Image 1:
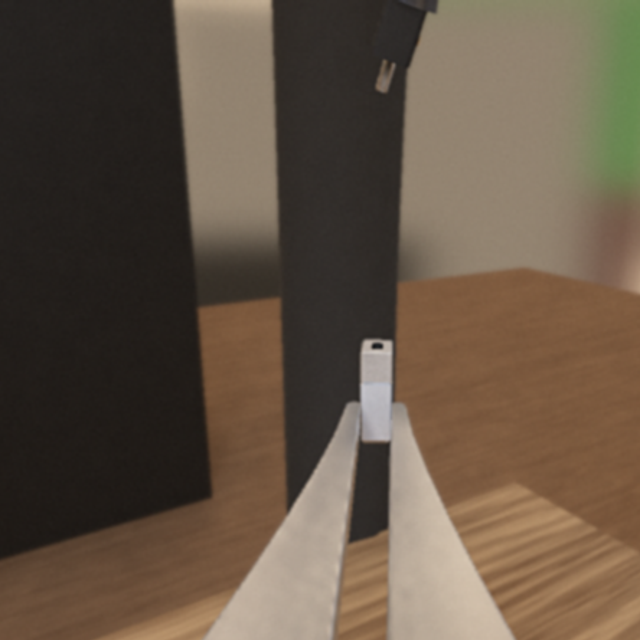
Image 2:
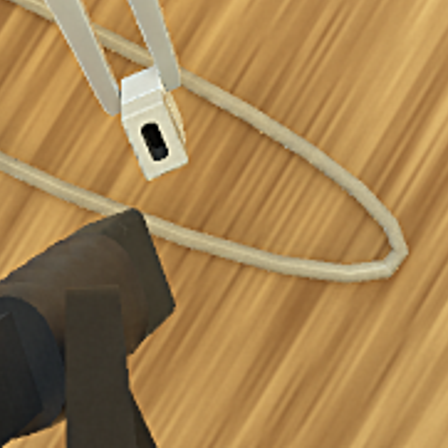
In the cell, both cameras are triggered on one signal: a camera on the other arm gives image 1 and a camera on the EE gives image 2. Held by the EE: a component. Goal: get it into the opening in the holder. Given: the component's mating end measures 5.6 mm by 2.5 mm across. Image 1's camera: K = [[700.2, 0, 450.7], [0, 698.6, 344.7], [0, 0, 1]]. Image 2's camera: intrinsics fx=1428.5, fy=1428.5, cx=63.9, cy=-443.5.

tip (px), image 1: [381, 88]
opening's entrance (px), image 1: [377, 346]
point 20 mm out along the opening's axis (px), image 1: [378, 266]
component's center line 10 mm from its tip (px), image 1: [395, 41]
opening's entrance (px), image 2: [154, 141]
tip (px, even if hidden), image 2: [145, 253]
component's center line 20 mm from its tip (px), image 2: [81, 305]
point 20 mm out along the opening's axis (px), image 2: [158, 184]
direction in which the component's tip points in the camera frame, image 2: [0.39, 0.17, 0.91]
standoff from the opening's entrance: 59.6 mm
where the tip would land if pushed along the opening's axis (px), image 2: [138, 108]
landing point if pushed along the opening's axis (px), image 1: [378, 353]

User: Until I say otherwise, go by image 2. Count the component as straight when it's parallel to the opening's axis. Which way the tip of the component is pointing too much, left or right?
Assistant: It points too much to the right.

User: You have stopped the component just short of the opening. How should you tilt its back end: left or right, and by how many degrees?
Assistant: Right, 20°

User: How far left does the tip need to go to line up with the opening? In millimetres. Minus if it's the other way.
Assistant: -2.3

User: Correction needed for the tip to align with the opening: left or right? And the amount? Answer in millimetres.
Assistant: 2.3 mm right

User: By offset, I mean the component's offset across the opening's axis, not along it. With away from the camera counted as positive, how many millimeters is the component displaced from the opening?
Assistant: -5.2 mm

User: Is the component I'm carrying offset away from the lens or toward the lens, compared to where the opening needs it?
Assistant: It's offset toward the lens.

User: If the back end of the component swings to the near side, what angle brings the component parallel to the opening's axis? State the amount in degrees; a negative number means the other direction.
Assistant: -6

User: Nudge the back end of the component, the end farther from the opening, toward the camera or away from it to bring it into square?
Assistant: Away from it

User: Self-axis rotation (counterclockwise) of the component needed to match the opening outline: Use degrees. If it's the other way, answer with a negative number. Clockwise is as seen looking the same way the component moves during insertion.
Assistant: 0

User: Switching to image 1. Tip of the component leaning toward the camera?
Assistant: No

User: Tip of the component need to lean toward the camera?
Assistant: Yes
